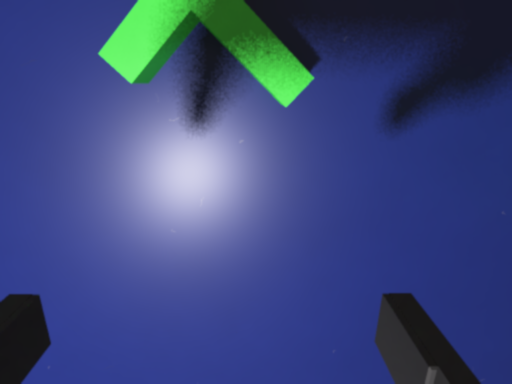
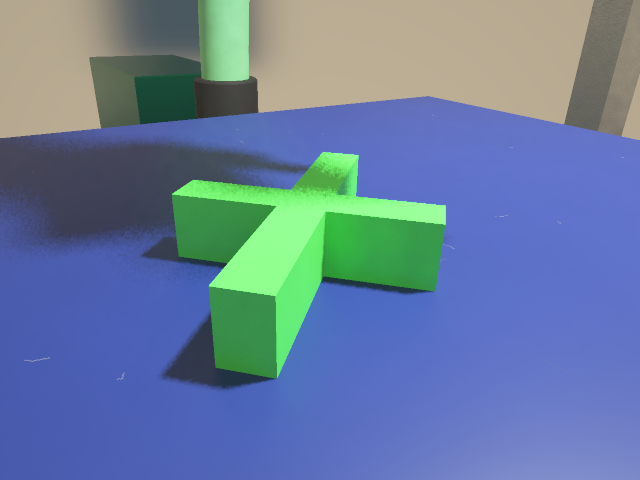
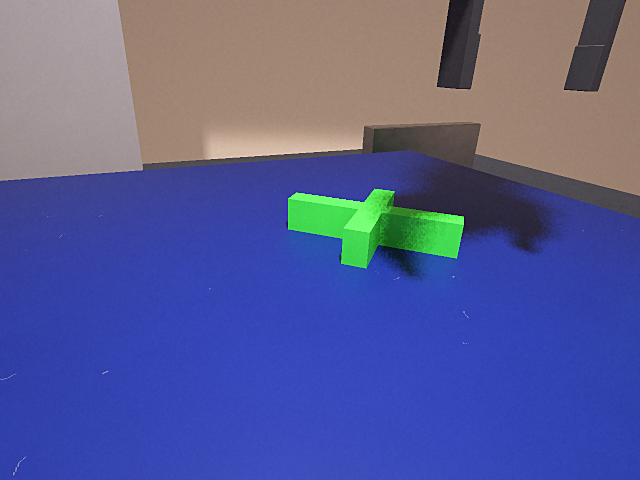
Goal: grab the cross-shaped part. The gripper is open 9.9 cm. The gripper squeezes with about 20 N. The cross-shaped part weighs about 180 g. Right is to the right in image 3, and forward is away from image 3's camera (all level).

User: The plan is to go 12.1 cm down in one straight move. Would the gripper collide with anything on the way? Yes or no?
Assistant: No
